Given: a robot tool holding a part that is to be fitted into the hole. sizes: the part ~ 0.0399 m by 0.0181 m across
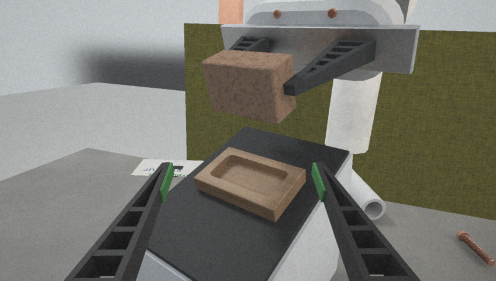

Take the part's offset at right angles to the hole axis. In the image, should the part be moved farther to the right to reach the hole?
No
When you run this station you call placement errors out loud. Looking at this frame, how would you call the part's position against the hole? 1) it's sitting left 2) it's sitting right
2
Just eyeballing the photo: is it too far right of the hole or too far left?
It's too far right.
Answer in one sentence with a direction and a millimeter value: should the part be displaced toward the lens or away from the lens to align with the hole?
It should be displaced 3.7 mm away from the lens.
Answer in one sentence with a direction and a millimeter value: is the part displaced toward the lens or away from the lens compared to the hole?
It is displaced 3.7 mm toward the lens.
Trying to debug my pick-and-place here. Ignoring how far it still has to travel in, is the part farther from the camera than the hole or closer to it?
Closer
